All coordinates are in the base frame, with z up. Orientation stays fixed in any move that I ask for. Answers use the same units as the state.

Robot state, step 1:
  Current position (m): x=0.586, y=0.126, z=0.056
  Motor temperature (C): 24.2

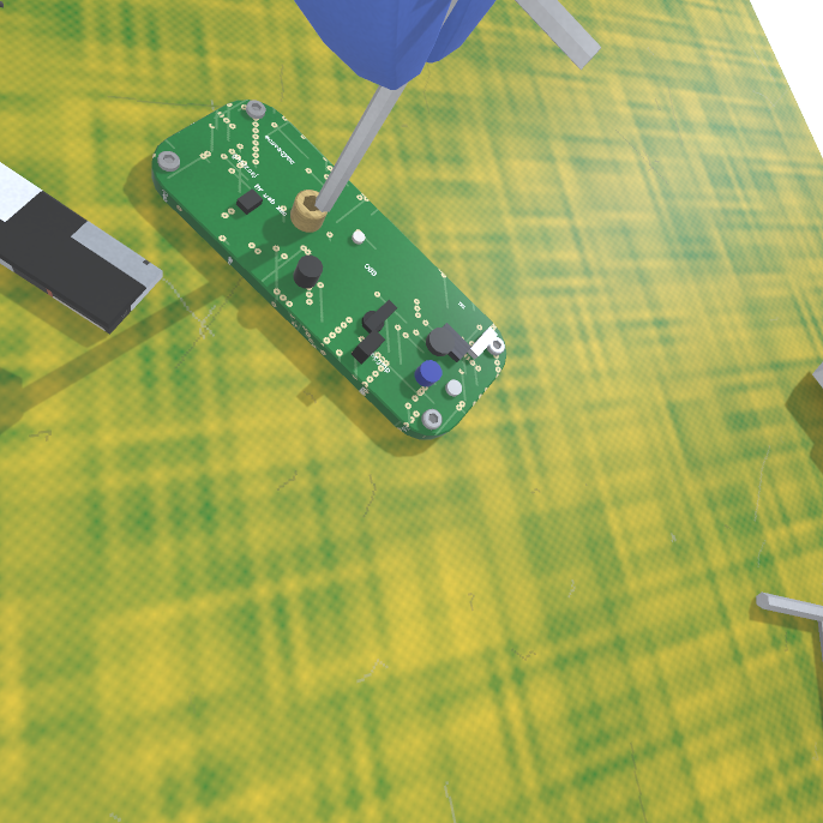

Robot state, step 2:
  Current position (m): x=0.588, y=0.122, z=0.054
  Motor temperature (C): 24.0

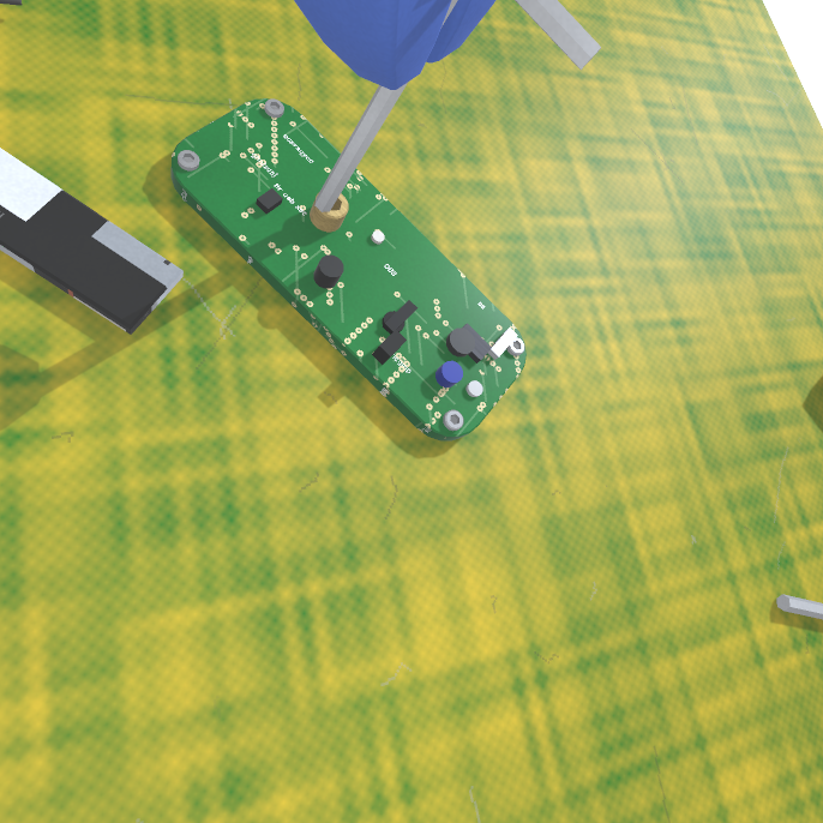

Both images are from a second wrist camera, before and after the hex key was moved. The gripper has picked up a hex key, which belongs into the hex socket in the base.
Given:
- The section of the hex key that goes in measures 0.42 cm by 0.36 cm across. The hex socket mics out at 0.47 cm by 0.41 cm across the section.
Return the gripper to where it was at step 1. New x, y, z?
x=0.586, y=0.126, z=0.056
